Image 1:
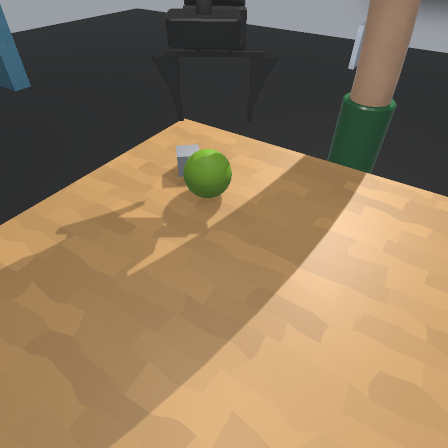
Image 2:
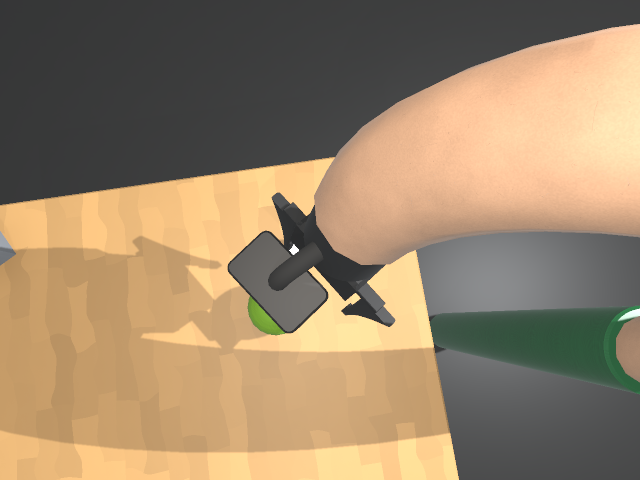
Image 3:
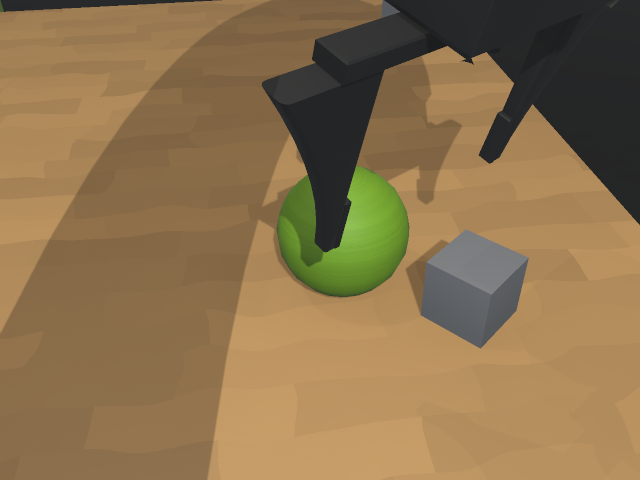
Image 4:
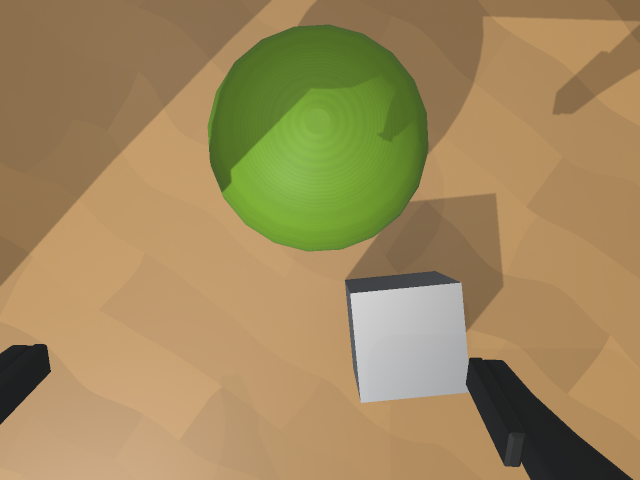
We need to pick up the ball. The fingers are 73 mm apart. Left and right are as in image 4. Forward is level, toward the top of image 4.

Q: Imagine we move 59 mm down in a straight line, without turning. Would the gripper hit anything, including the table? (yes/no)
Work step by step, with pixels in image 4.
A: Path of the gripper's tip: (258, 363) to (283, 305)
Height above the table: 72 mm to 13 mm
After 43 mm, a finger hits the steel cube at (419, 329).
Answer: yes
